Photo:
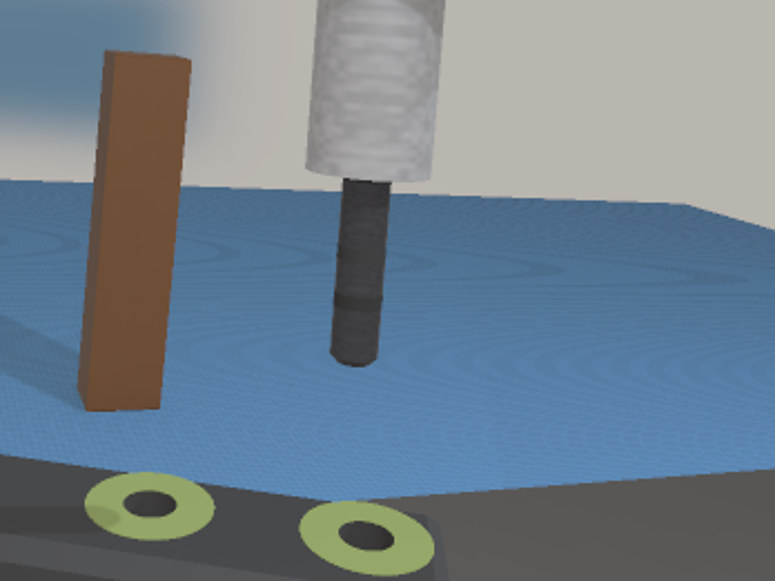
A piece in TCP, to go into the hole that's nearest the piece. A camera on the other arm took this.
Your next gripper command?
Shift the piece 2.1 mm right and 2.5 mm toward the camera. Then push it straight in.
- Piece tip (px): (353, 361)
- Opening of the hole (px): (366, 536)
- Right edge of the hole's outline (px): (394, 540)
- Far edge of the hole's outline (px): (367, 521)
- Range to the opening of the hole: 7.5 cm
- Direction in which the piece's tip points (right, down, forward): [-0.06, 0.99, 0.08]
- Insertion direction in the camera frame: [-0.07, 0.99, 0.11]
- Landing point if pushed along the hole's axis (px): (338, 513)
